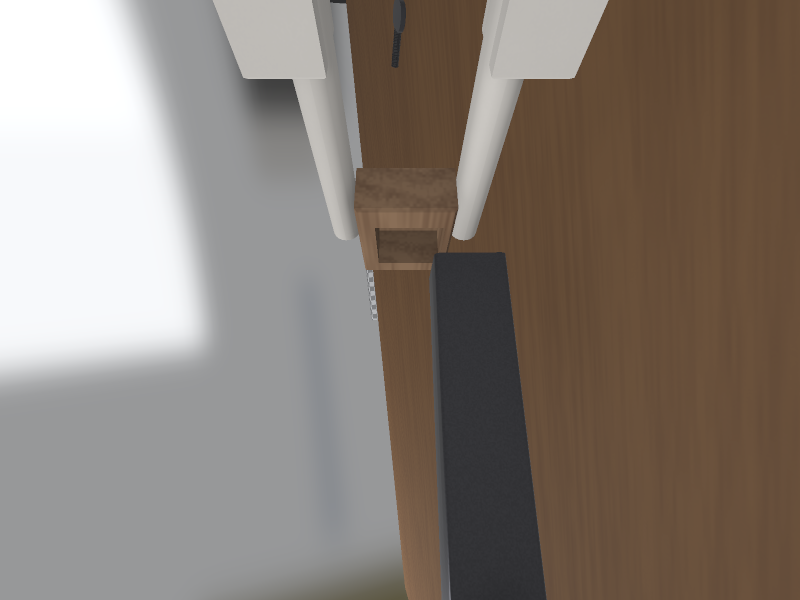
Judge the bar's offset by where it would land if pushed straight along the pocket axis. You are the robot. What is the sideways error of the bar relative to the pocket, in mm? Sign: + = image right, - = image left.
+24.8 mm
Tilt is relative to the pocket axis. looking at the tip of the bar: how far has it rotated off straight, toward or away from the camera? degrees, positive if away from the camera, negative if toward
-4°
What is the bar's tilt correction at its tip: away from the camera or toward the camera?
The tip needs 4° away from the camera.
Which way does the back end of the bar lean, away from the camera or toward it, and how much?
Away from the camera, 4 degrees.
